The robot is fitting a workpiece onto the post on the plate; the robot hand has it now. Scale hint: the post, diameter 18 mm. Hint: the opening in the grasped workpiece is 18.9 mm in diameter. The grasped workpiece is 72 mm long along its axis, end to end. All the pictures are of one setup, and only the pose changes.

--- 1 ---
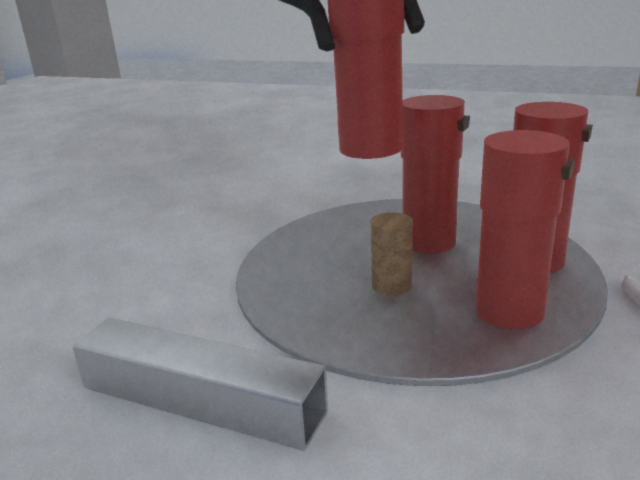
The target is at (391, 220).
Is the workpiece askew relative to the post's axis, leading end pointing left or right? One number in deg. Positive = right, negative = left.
1
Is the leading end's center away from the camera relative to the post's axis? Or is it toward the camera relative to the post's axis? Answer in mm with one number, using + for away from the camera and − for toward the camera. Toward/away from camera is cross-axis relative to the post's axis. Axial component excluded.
11.3

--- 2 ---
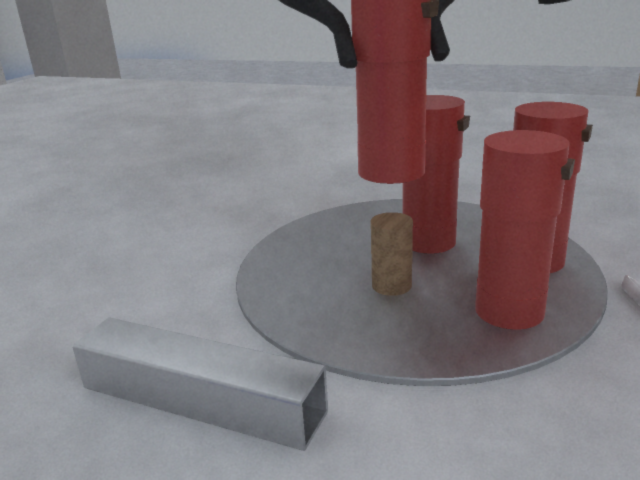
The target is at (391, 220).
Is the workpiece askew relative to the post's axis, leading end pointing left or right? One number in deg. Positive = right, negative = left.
0
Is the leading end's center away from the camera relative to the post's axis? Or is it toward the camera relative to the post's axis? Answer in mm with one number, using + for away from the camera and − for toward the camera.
0.0

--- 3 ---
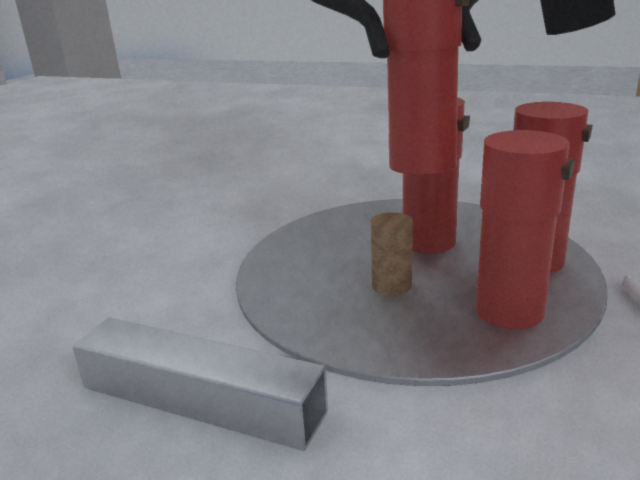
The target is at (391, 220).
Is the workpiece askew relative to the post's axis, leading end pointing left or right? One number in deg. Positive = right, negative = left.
1

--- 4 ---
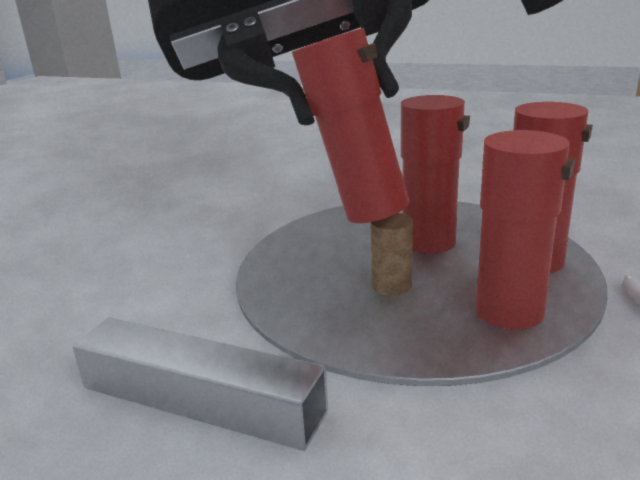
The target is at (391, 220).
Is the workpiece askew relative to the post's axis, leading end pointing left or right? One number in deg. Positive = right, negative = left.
15
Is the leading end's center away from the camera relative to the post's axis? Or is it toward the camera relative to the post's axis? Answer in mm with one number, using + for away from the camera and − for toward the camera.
-0.7

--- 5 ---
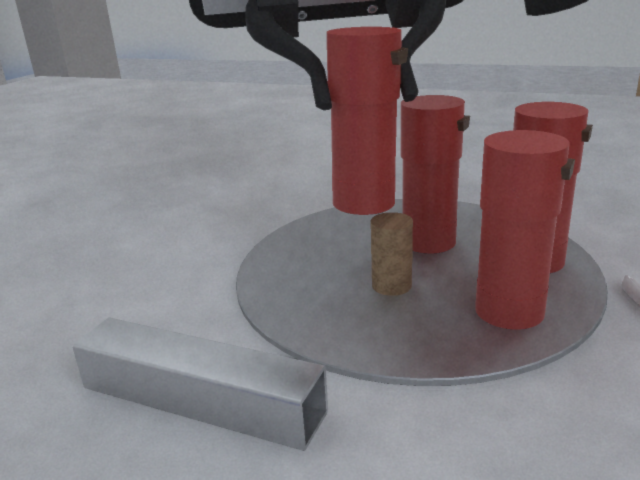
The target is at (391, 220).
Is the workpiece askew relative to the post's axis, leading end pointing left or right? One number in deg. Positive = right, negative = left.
-1
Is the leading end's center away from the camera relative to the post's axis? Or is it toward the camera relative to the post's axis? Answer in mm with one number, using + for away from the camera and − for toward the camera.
8.8

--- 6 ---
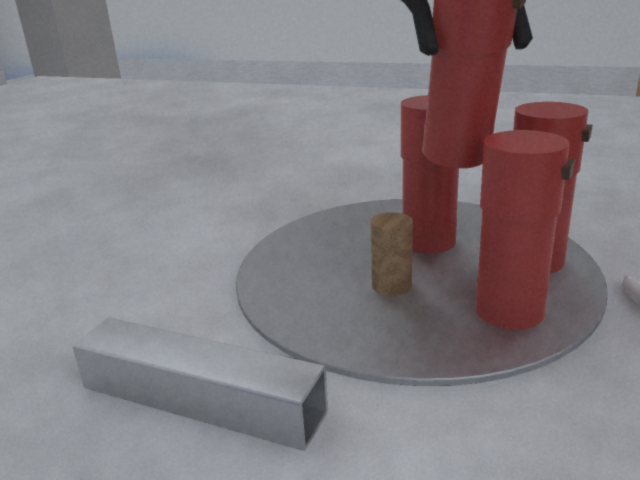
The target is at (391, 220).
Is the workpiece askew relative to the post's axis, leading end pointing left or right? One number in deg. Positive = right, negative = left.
-4
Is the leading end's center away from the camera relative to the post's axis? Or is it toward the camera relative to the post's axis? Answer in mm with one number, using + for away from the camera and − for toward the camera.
9.2

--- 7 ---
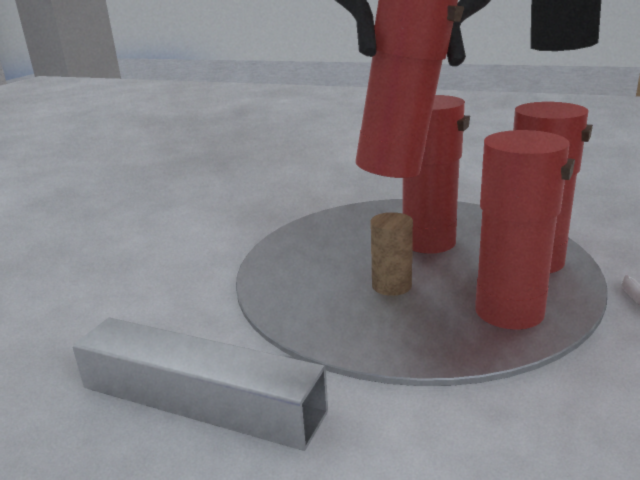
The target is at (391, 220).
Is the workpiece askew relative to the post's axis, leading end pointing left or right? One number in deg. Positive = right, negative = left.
-10
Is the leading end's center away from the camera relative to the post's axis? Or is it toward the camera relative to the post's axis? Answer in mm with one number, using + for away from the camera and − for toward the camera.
4.5

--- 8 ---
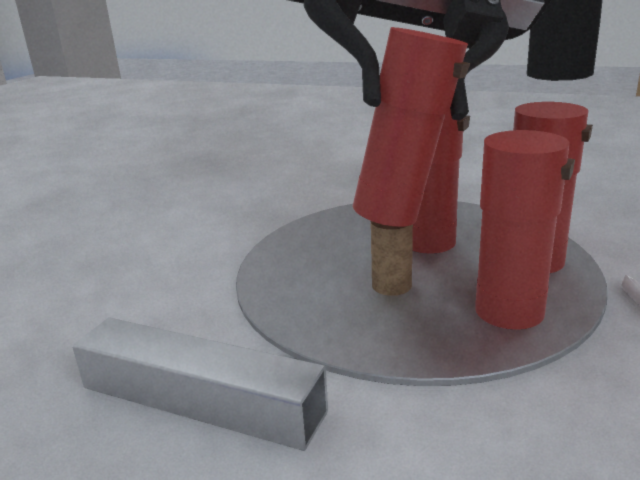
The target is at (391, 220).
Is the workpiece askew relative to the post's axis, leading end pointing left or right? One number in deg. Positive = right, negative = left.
-14
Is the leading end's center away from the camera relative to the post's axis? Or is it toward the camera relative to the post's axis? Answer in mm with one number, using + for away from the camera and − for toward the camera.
-3.8
